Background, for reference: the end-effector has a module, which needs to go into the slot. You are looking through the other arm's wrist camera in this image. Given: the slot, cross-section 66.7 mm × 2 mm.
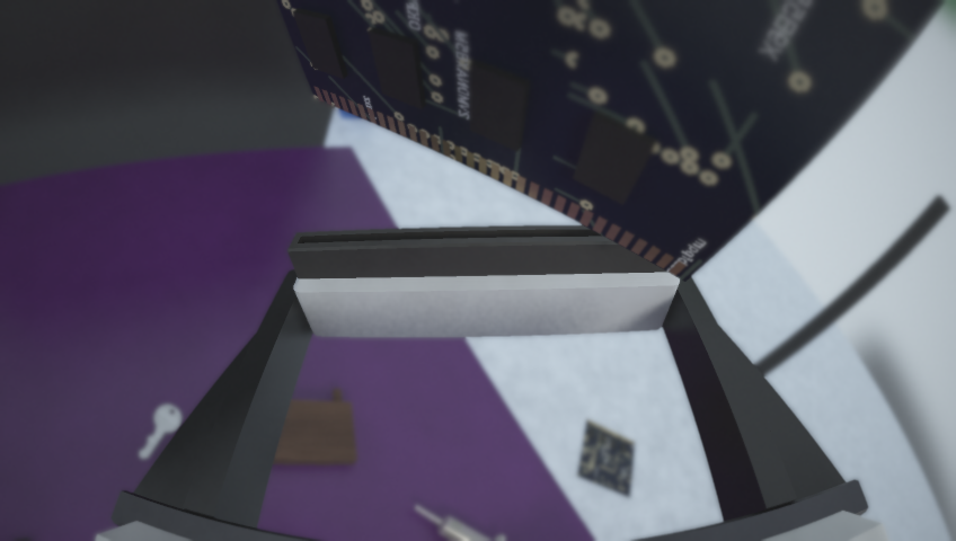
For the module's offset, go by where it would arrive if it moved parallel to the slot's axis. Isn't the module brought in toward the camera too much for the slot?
Yes
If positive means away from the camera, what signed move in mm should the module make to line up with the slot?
+2 mm
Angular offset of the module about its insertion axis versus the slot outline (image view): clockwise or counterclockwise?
clockwise
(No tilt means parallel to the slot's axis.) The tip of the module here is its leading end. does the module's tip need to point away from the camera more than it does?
no
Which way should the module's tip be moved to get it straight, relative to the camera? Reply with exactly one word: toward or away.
toward
